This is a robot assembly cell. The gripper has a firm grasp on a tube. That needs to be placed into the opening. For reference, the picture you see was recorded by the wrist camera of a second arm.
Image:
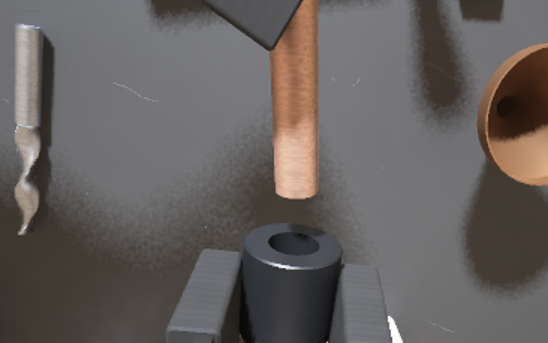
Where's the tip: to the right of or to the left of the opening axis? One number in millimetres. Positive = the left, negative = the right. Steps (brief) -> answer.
Tip at (296, 190), opening at (294, 243)
Gap along the axis ≈ 11.6 mm
Pushed straight in, it lands at (291, 240)
Its miss has a component of 2.9 px to the left
Scale that way ≈ 4.63 px/mm
Offset = 2.9 / 4.63 = 0.6 mm
So: 0.6

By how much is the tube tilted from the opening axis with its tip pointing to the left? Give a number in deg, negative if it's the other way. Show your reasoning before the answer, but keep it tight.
Tip at (296, 190)
30 mm back along its center line: (293, 33)
If it were straight, that would be at (312, 34)
The difference has a component of 19.1 px to the left
At about 5.66 px/mm, that's 19.1 / 5.66 = 3.4 mm
Its back end leans asin(3.4 / 30) = 7° that way, so its tip points to the right
So: -7
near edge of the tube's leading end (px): (295, 198)
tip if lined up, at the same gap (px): (299, 193)
